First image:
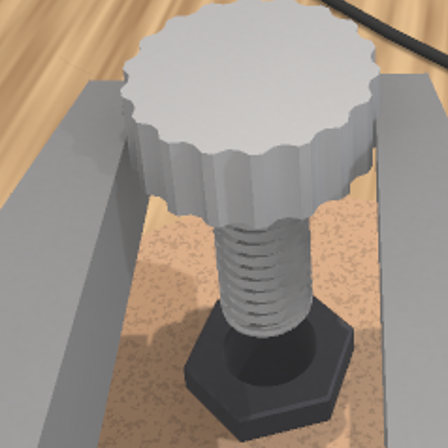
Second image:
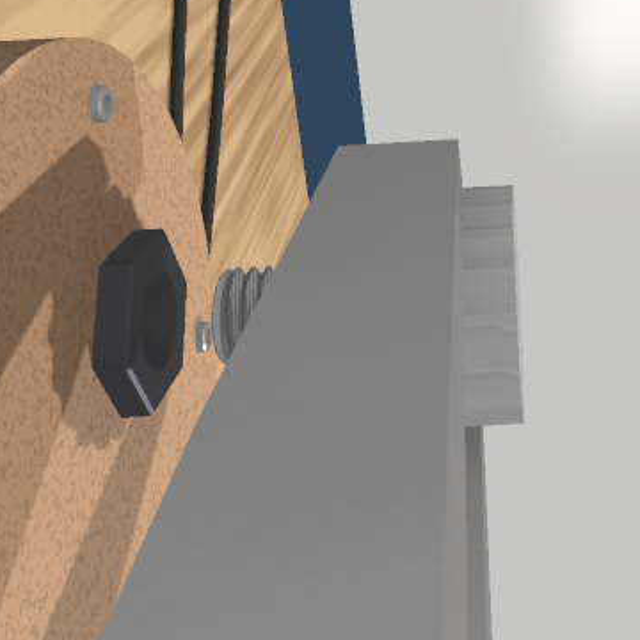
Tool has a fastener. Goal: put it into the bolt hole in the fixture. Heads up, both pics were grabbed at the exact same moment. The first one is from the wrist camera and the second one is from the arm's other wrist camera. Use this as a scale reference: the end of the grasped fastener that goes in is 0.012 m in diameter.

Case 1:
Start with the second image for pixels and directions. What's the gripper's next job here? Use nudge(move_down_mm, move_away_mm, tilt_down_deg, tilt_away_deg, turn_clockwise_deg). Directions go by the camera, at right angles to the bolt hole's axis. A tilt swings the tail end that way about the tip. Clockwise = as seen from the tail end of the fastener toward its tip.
nudge(-0.1, 0.0, 0, 0, 0)
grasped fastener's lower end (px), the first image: x=267, y=301
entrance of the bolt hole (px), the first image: x=270, y=345
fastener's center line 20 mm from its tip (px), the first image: x=259, y=181
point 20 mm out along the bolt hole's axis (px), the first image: x=261, y=231
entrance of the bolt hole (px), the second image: x=160, y=319
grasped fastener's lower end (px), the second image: x=225, y=316
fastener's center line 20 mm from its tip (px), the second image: x=385, y=307
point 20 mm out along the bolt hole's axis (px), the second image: x=320, y=310
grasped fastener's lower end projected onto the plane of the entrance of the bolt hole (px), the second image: x=160, y=320
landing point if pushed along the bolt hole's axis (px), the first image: x=270, y=345
